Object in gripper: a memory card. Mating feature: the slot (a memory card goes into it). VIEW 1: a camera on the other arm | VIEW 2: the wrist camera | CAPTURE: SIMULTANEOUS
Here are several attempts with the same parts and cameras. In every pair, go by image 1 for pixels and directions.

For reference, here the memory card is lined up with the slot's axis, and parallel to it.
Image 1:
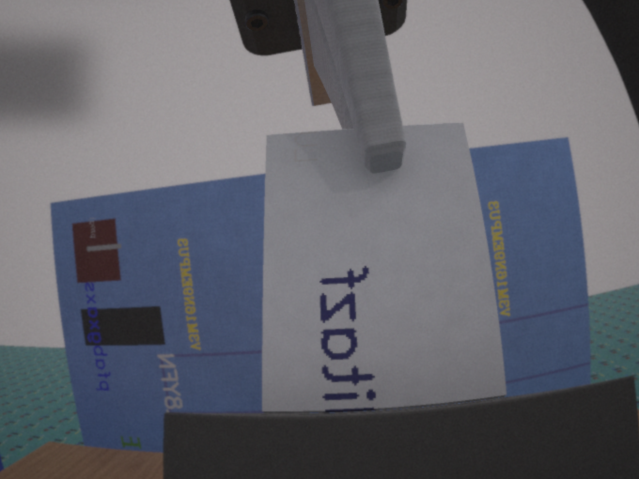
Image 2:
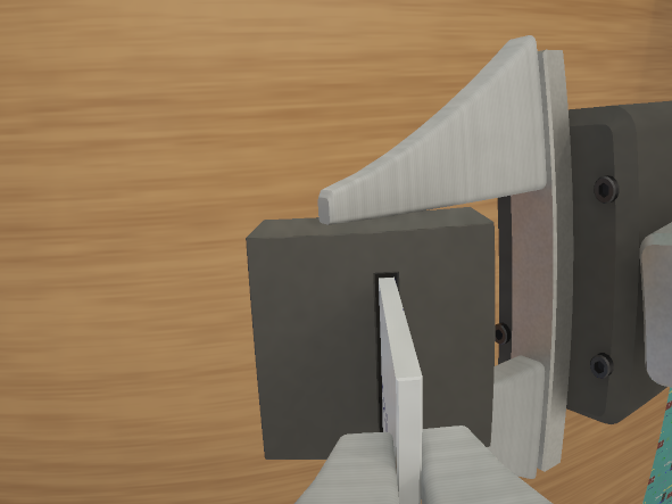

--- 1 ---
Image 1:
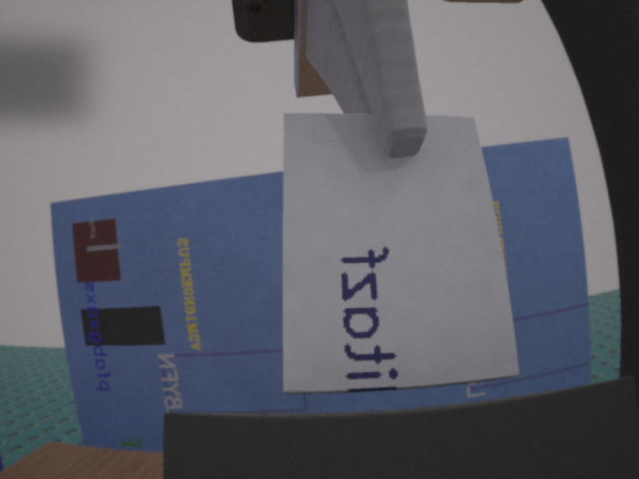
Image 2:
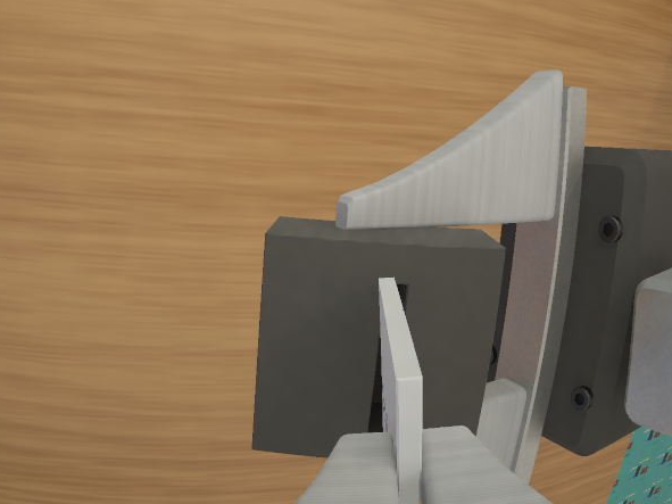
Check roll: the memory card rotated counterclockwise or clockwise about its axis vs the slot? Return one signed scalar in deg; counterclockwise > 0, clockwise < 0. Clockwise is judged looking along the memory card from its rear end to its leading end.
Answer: +8

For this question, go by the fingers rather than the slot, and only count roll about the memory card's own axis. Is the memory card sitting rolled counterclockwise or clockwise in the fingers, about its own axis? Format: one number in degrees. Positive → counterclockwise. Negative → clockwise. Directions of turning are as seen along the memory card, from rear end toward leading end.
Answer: 0

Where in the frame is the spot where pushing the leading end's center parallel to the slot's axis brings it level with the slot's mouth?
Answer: [407, 409]

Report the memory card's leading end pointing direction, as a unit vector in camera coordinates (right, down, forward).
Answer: [0.01, 0.89, -0.46]
